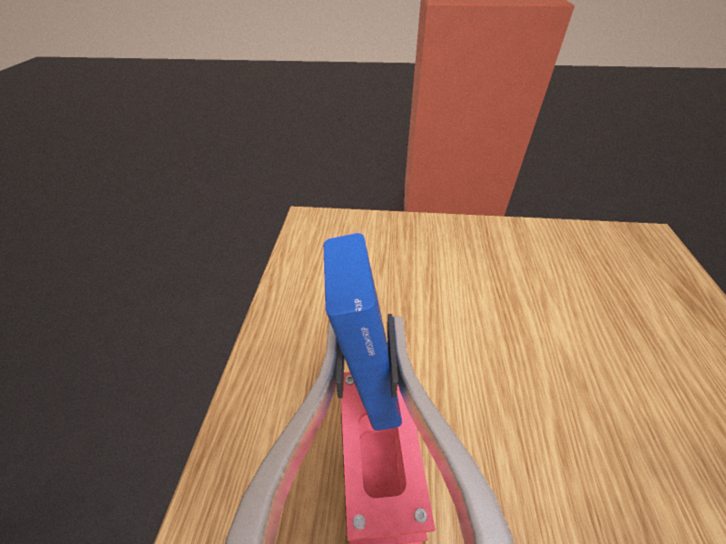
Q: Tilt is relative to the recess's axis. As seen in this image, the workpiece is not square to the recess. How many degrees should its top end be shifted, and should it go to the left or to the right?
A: 9 degrees, to the right

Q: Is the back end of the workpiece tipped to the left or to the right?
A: left

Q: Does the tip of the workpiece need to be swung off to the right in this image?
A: No.

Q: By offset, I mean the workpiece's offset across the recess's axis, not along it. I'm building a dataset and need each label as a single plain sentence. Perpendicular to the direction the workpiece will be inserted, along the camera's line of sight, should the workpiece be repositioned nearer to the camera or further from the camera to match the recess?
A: It should be repositioned nearer to the camera.

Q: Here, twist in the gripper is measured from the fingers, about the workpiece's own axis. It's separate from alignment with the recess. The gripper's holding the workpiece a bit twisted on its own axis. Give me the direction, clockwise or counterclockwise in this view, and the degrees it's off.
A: Counterclockwise, 6°

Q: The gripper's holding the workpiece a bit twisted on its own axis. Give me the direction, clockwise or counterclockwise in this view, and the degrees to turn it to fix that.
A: Clockwise, 6°
